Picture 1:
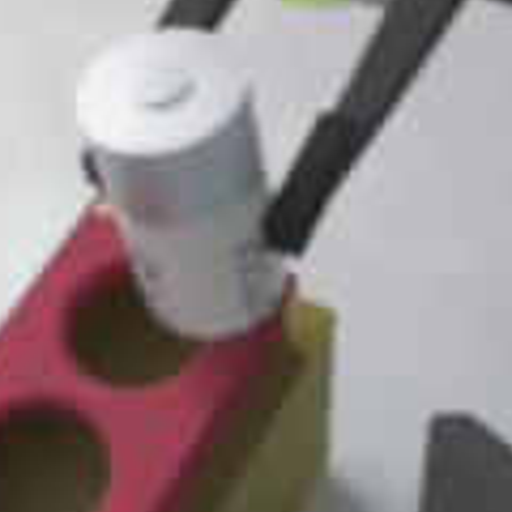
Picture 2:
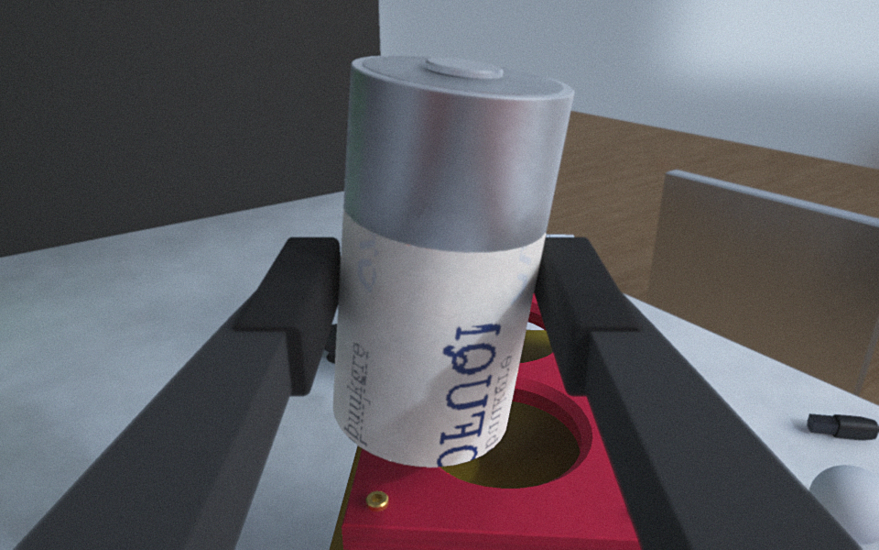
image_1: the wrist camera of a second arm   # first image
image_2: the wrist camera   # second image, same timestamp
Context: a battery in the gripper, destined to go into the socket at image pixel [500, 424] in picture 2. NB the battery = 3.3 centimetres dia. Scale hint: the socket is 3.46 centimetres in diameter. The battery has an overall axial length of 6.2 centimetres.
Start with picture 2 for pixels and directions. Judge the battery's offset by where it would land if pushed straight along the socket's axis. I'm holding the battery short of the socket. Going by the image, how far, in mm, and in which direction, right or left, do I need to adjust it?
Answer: 16.2 mm, right

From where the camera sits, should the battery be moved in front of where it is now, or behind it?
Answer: behind

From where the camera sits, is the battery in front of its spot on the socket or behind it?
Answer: in front

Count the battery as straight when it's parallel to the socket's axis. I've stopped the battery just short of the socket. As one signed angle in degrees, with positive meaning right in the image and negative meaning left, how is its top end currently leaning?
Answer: 6.7°
